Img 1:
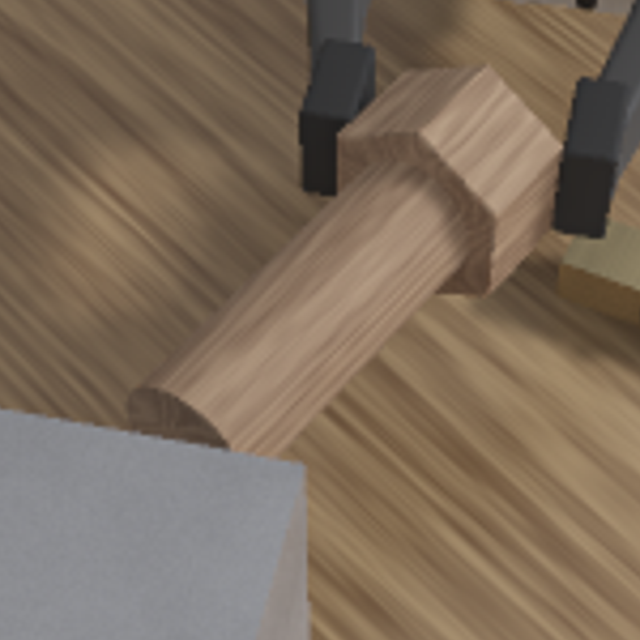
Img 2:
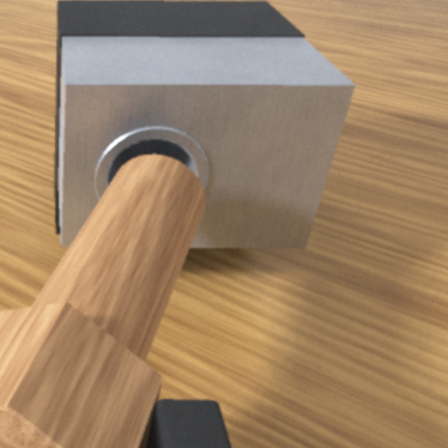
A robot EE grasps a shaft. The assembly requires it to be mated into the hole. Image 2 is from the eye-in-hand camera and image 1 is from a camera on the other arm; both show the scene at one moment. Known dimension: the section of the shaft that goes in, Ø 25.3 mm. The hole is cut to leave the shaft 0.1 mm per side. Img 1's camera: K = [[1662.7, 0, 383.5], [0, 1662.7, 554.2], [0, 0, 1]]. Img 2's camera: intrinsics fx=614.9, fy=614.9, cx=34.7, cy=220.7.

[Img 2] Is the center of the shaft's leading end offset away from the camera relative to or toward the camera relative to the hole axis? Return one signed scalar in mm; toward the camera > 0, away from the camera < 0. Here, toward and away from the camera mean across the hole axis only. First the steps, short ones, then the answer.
Img 2: tip at (157, 196), hole at (151, 179)
Img 1: tip at (184, 446), hole at (155, 533)
Let g be the gap along the axis, d the offset away from img 2's camera, and s the offset to the right in img 2
s ≈ 0.4 mm
In img 2 it looks 4.8 mm out along the axis: 0.53 g + 0.85 d = 4.8
In img 1 it looks 15.5 mm out along the axis: 0.86 g - 0.51 d + 0.04 s = 15.5
Solving: g = 15.6 mm, d = -4.1 mm
Final answer: 4.1
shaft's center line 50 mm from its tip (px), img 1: (356, 273)
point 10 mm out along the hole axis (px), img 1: (171, 485)
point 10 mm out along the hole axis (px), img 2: (156, 197)
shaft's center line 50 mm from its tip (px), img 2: (95, 317)
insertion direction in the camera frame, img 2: [0.01, -0.56, 0.83]
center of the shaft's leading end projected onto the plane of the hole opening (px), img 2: (149, 167)
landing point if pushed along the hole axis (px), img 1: (159, 521)
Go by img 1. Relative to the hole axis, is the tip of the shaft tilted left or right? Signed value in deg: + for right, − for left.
-23
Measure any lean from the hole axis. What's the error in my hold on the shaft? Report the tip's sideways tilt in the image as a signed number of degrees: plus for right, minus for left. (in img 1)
-23°
